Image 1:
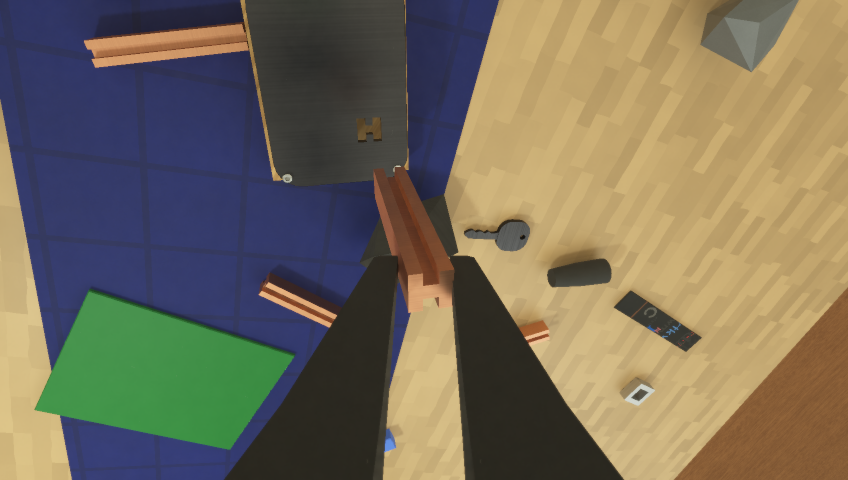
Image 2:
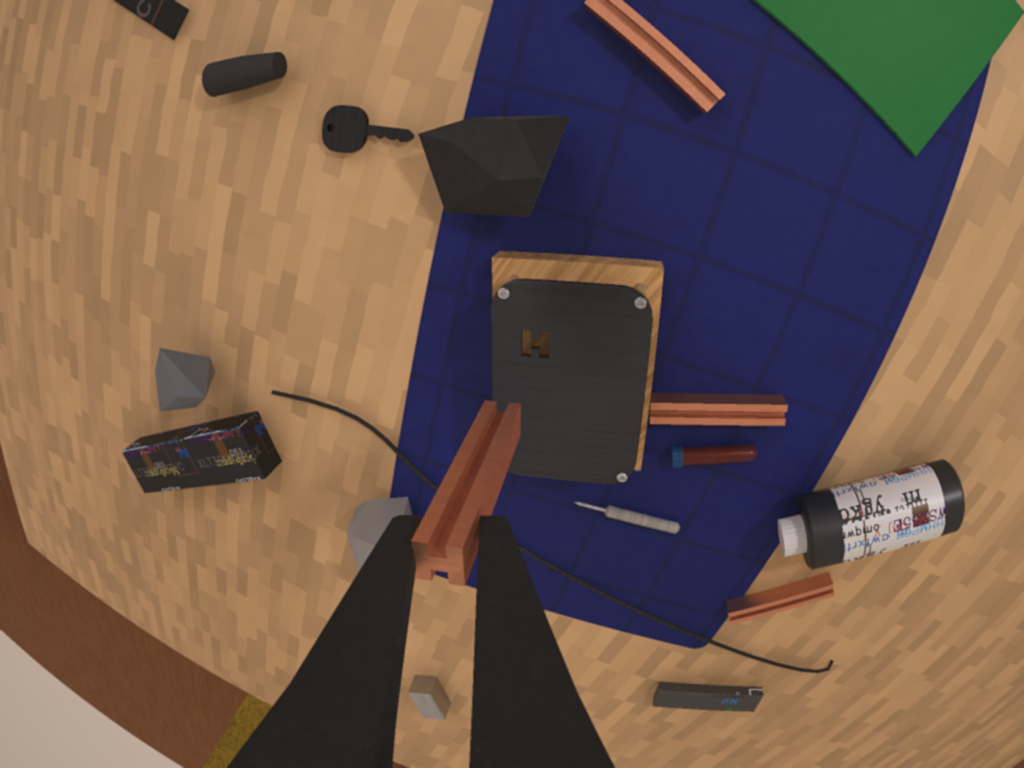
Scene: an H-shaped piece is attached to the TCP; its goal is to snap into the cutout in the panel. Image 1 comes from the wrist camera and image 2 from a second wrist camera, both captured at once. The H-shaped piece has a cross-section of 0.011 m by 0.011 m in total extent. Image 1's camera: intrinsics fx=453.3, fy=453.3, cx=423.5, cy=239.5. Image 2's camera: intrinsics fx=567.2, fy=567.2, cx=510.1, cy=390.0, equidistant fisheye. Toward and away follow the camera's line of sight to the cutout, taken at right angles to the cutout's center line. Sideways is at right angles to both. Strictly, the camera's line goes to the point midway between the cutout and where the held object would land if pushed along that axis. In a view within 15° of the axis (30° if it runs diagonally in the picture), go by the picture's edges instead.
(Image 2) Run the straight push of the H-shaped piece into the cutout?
Yes. It's lined up and straight, so guide it straight in.
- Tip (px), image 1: x=389, y=182
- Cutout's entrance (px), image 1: x=369, y=130
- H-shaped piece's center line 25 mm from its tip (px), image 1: x=401, y=213
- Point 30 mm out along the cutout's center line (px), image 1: x=377, y=151
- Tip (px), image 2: x=502, y=418
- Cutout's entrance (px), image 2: x=535, y=344
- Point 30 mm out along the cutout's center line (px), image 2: x=522, y=373
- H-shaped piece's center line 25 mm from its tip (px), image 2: x=483, y=461
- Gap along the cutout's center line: 63.8 mm
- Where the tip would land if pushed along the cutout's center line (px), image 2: x=535, y=344
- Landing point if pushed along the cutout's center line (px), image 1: x=369, y=129
